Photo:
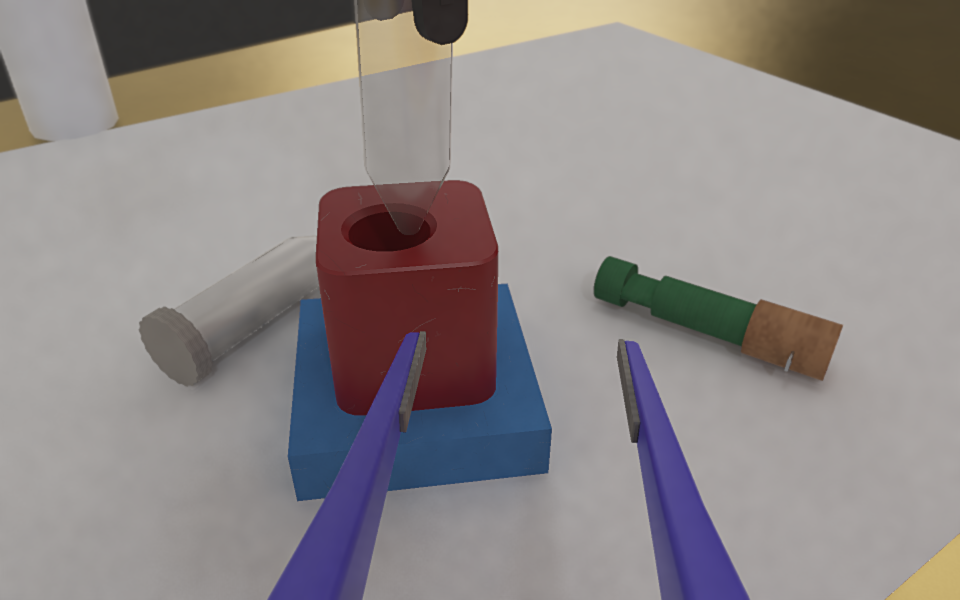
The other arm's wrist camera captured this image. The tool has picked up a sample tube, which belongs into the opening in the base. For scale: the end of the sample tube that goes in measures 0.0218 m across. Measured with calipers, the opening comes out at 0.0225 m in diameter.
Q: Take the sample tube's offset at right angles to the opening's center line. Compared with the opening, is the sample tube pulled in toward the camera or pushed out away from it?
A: Pulled in

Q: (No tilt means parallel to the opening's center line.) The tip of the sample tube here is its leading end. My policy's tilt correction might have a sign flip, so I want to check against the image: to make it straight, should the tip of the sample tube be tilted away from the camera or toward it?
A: The tip should be tilted toward the camera.

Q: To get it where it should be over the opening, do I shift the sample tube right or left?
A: left

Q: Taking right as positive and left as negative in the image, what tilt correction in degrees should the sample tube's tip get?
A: 2°

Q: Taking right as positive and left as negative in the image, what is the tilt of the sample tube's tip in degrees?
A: -2°

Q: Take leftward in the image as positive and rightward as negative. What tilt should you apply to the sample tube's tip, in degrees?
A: -2°
